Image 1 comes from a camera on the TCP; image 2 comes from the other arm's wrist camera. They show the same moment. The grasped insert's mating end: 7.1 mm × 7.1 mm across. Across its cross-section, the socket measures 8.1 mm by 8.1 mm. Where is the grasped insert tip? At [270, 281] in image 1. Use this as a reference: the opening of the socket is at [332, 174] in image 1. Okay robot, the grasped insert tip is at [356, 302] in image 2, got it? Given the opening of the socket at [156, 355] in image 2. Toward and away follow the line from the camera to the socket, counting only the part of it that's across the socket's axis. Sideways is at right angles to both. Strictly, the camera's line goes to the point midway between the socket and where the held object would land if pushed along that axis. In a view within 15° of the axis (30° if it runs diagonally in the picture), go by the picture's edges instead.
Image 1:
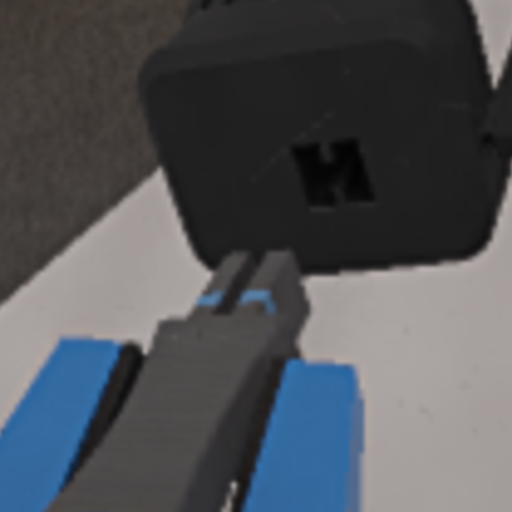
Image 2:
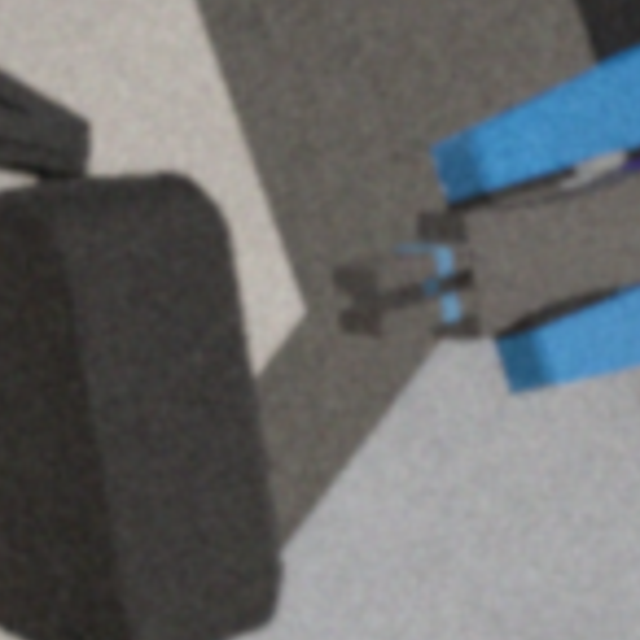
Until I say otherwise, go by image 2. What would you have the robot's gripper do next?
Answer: It's lined up and straight, so slide it straight in.

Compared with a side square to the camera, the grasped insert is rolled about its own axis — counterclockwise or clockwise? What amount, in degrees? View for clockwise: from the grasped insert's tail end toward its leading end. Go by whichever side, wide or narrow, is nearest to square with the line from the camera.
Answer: 12° counterclockwise

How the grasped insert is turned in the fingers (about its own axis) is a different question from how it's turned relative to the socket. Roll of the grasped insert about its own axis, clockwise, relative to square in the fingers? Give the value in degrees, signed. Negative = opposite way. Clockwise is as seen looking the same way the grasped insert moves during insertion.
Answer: -12

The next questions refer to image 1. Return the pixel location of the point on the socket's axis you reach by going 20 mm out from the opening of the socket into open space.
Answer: [279, 265]

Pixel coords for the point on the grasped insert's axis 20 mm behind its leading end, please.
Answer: [201, 403]

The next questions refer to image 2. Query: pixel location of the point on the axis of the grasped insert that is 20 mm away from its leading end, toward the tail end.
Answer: [507, 260]

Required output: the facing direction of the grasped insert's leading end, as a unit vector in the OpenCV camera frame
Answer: [-0.85, 0.22, -0.48]

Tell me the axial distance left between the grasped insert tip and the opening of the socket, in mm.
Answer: 23.0

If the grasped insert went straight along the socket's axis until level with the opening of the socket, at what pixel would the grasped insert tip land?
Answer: [156, 355]

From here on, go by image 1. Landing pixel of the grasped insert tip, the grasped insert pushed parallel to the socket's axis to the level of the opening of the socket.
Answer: [332, 175]

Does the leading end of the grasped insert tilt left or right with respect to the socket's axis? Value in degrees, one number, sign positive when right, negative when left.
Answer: 0

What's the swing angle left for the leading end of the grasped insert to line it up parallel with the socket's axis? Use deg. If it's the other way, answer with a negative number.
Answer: 0
